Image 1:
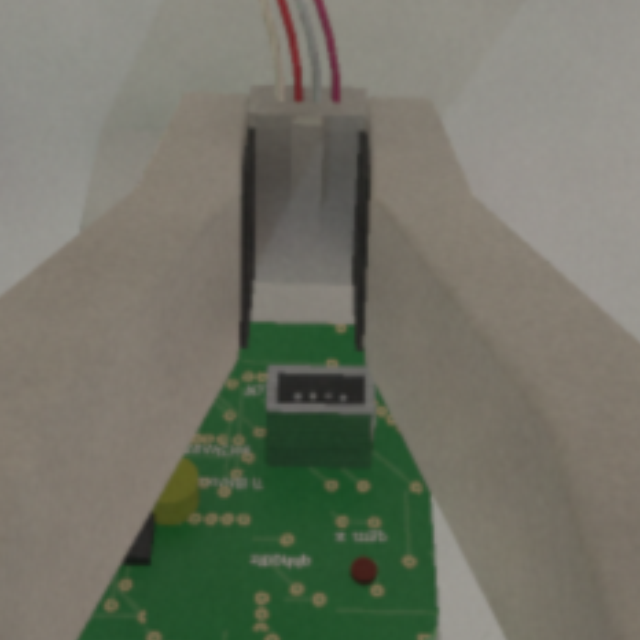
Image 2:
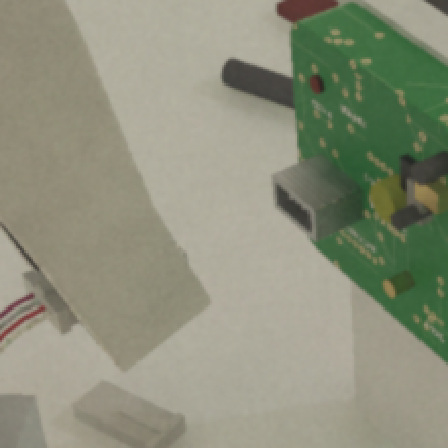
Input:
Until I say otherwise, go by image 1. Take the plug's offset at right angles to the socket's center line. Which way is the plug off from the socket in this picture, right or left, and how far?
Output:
Left, 2.6 mm
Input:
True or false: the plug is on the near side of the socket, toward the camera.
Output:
True
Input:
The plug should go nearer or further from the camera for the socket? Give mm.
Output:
Further, 6.0 mm.
